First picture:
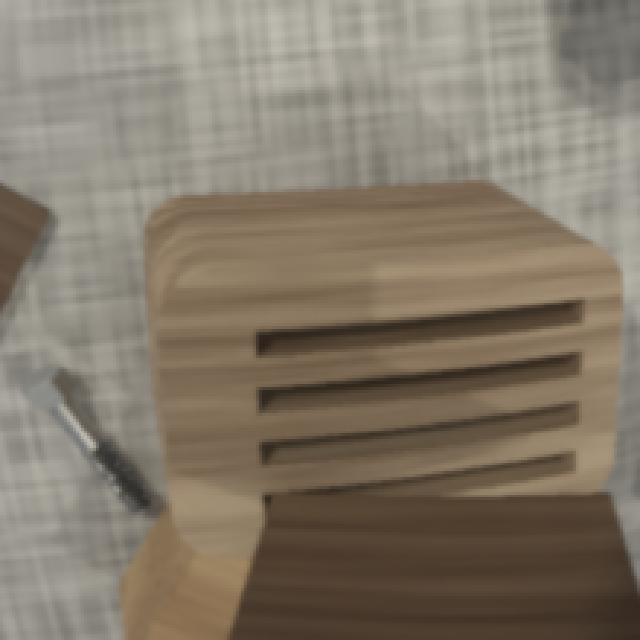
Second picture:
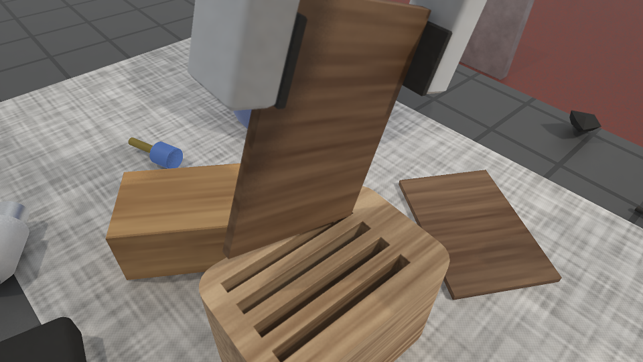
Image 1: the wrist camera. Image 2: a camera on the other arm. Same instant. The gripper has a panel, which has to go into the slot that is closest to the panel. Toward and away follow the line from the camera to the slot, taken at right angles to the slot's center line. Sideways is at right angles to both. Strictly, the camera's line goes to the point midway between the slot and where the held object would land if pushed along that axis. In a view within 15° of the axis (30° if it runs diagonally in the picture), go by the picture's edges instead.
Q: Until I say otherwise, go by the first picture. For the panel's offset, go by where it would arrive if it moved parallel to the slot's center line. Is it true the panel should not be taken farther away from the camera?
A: No

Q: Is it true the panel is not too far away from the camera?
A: Yes

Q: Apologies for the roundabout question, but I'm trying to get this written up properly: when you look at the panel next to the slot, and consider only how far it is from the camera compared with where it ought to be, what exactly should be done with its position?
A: Move it farther from the camera

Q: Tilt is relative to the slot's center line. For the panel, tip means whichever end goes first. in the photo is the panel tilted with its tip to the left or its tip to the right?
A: right

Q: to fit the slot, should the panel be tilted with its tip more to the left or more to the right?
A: left

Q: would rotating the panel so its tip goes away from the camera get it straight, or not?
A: no

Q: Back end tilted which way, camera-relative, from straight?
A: Toward the camera.
